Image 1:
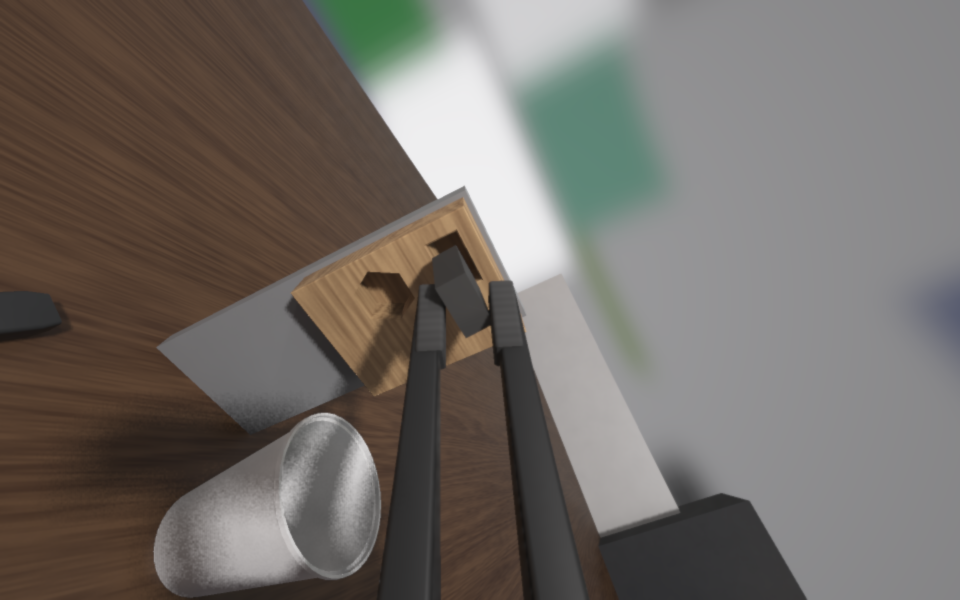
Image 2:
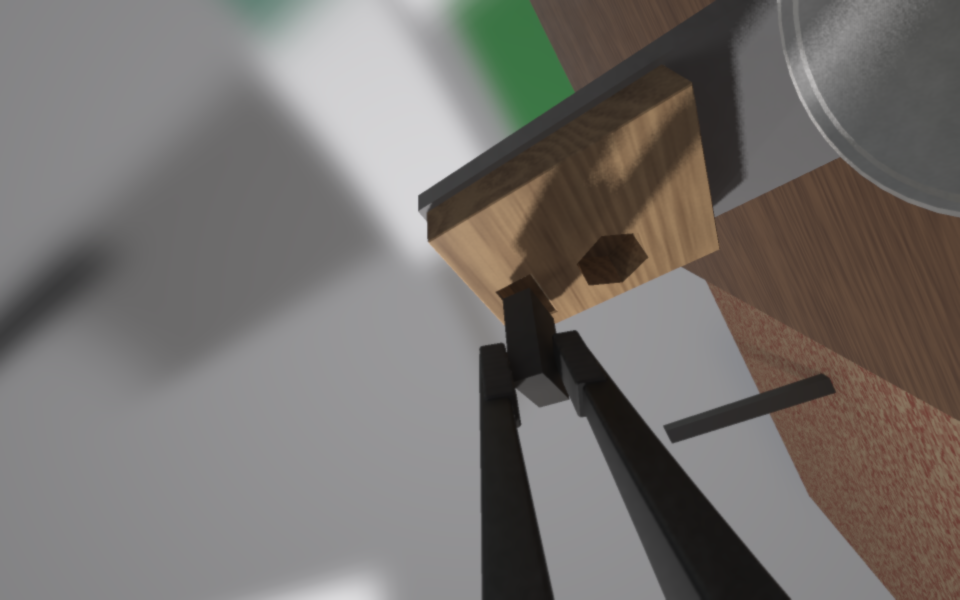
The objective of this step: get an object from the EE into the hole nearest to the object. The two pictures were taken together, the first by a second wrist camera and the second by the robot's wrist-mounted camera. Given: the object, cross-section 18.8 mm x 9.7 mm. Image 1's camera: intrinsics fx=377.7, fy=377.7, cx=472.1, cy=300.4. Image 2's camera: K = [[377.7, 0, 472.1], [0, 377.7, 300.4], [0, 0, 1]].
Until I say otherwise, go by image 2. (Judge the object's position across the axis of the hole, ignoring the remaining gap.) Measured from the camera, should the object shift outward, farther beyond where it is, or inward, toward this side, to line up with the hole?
Outward

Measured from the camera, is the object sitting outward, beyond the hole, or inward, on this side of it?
Inward

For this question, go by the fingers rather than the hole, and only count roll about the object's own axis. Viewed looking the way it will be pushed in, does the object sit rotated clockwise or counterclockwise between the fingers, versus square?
counterclockwise

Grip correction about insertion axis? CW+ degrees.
+25°

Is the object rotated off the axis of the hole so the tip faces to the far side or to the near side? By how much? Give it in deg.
near side, 3°

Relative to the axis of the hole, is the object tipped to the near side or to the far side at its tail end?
far side

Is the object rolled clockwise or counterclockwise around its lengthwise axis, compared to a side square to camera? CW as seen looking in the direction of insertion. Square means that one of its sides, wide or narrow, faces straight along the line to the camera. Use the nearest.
counterclockwise

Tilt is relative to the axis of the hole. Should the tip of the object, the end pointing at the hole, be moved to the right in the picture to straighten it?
No

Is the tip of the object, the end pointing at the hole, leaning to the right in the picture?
Yes
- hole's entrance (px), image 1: [454, 263]
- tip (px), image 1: [456, 273]
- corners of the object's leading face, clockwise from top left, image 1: [431, 258], [455, 245], [479, 287], [456, 300]
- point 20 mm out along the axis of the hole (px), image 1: [454, 286]
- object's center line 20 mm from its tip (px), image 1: [462, 293]
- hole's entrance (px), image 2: [527, 302]
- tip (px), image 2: [528, 308]
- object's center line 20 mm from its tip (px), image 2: [536, 360]
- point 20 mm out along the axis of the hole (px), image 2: [541, 347]
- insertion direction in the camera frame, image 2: [-0.10, -0.71, 0.70]
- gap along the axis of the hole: 0.0049 m
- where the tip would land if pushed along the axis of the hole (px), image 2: [525, 298]
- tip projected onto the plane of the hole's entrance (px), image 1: [456, 268]

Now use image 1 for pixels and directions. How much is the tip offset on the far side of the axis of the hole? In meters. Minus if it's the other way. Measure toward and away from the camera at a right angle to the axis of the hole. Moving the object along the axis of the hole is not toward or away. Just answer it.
0.0019

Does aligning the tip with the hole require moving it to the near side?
yes
